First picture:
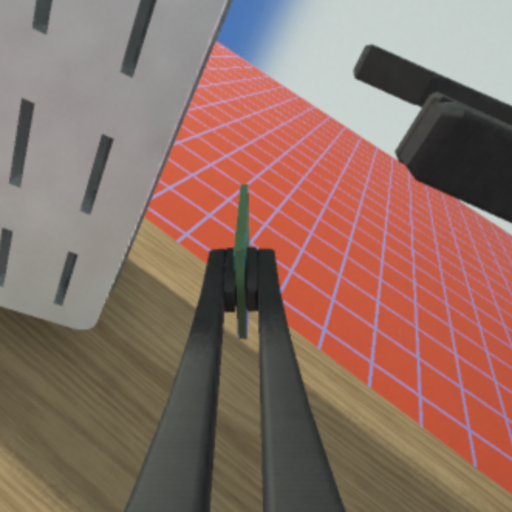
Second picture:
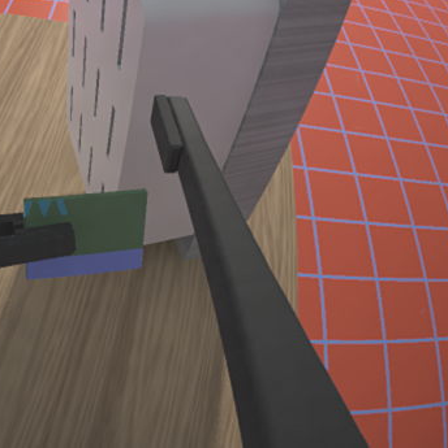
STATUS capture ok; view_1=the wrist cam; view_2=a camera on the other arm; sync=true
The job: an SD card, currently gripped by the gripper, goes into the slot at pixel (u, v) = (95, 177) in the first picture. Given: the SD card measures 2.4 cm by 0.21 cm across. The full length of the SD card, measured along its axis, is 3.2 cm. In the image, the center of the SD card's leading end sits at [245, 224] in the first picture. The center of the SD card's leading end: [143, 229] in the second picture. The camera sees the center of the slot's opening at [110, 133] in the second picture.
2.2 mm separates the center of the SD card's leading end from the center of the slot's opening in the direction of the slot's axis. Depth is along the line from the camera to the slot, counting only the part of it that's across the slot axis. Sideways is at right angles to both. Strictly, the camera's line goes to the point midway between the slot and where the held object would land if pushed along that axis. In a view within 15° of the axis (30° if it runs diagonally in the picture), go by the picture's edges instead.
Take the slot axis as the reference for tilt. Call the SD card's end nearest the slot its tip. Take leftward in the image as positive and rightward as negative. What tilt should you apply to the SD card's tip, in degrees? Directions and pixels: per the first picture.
3°

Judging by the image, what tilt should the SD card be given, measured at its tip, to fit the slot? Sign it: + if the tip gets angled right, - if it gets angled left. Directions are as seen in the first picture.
-3°

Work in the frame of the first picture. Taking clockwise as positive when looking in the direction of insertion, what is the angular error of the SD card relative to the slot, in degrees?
-28°

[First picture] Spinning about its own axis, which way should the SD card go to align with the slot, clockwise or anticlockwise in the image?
It should go clockwise.

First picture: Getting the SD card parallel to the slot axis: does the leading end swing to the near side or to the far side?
Near side

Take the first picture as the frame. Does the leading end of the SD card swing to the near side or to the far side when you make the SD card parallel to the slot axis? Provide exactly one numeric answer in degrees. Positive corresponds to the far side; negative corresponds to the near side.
-4
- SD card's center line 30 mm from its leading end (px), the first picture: [241, 292]
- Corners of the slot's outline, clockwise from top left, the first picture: [101, 133], [113, 138], [90, 215], [79, 211]
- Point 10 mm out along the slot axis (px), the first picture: [82, 195]
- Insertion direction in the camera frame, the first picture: [0.01, -0.60, 0.80]
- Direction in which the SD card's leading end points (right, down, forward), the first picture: [0.03, -0.54, 0.84]
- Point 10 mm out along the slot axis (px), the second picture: [81, 138]
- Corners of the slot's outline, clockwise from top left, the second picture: [112, 103], [115, 110], [108, 160], [106, 154]
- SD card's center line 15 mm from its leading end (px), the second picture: [89, 235]
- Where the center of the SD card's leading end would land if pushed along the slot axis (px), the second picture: [151, 228]
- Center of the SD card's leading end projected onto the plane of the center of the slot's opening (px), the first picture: [245, 219]

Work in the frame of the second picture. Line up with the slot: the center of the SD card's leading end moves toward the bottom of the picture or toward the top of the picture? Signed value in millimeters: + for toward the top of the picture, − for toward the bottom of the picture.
30.0

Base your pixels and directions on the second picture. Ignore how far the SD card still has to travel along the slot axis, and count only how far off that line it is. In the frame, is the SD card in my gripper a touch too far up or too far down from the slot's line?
down
